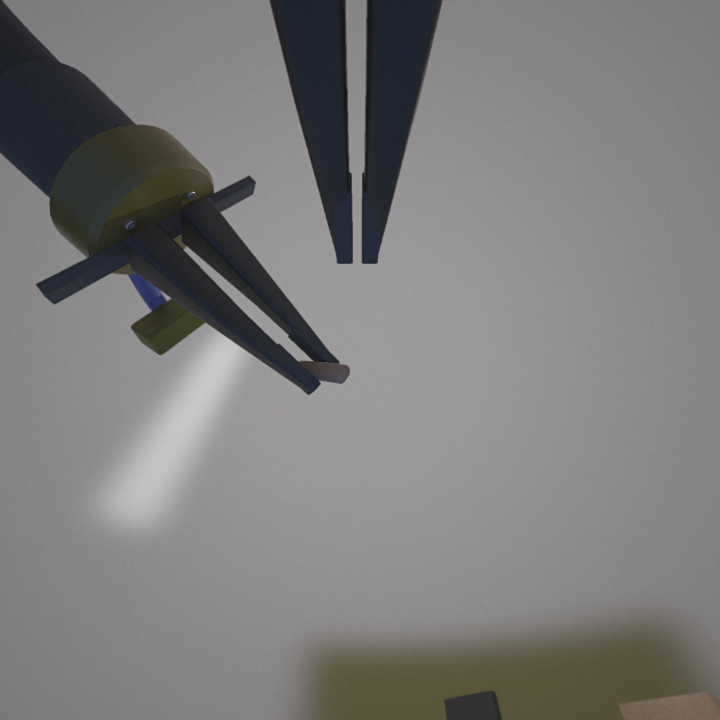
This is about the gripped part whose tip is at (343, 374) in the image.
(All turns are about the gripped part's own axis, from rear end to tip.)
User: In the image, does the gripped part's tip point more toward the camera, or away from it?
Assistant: toward
